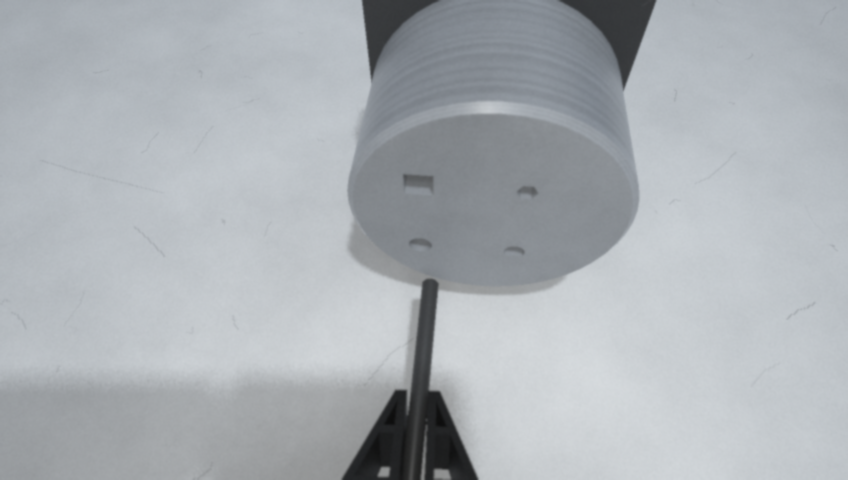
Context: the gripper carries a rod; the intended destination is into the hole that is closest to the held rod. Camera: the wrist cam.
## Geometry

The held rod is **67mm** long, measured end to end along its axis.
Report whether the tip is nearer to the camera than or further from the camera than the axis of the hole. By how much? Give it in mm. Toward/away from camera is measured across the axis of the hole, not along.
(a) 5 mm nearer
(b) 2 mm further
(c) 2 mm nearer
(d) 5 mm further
d
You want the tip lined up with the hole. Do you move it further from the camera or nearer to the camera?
nearer
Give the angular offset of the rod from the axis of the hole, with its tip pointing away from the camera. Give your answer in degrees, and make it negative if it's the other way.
-6
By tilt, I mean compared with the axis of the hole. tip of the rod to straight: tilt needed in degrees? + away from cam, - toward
+6°
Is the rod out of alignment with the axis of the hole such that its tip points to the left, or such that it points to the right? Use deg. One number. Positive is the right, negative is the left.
-1
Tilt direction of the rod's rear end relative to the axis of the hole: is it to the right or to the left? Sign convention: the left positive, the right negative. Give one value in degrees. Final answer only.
-1
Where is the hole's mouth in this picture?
x=420, y=245
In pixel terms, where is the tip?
x=430, y=280
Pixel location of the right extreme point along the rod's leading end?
x=436, y=281
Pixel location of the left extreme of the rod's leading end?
x=425, y=280
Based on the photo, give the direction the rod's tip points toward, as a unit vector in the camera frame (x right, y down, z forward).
[0.09, -0.87, 0.48]
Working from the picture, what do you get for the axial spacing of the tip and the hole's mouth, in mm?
7
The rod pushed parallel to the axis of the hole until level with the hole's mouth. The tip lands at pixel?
x=433, y=257
